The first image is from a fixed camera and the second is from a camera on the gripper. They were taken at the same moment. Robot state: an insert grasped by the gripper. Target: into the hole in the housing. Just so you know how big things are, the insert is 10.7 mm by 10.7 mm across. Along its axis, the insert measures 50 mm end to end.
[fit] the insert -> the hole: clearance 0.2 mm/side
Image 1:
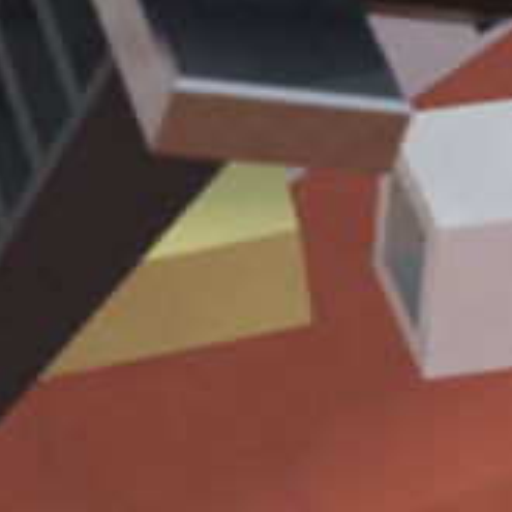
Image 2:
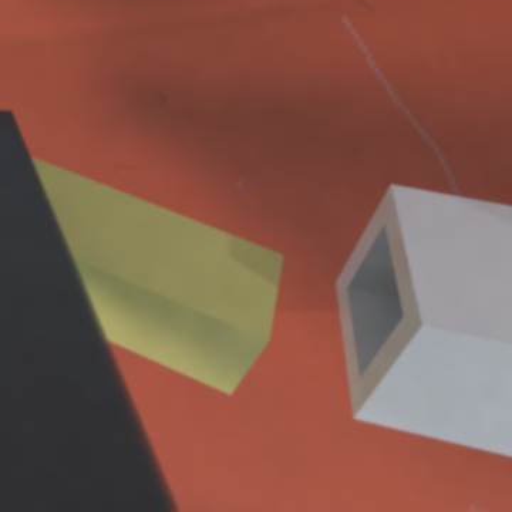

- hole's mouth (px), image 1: [404, 247]
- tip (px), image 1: [295, 238]
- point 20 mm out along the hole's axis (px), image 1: [183, 276]
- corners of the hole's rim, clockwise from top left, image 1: [391, 160], [427, 235], [417, 334], [383, 258]
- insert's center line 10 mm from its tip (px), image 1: [182, 261]
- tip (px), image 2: [256, 324]
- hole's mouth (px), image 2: [372, 300]
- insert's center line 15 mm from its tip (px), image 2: [115, 265]
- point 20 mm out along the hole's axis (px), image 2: [169, 257]
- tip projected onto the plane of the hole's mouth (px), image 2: [370, 350]
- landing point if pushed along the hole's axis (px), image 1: [415, 222]
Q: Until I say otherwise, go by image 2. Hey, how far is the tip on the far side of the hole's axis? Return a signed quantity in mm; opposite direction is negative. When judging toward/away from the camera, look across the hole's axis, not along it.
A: -1.0
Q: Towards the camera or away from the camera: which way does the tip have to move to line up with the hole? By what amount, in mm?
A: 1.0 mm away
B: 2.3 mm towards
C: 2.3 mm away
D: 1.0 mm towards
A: A
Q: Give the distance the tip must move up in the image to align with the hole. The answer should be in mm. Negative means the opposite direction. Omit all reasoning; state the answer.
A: 4.8
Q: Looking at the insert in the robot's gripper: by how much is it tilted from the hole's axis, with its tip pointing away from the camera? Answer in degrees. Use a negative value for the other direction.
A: -2
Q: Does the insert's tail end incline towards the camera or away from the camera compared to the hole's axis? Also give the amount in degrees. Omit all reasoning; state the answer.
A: away, 2°
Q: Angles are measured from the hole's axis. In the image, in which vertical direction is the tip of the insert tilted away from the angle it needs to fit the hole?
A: Down
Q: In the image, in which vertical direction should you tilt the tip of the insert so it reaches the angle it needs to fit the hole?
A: Up
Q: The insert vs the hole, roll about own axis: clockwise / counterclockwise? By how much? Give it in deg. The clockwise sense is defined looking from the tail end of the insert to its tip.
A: 0°
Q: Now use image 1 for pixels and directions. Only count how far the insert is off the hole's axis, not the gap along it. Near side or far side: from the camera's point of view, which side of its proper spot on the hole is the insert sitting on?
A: Near side
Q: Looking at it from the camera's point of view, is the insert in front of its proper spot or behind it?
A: front
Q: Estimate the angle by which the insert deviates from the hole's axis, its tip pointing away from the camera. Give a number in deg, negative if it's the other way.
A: -10
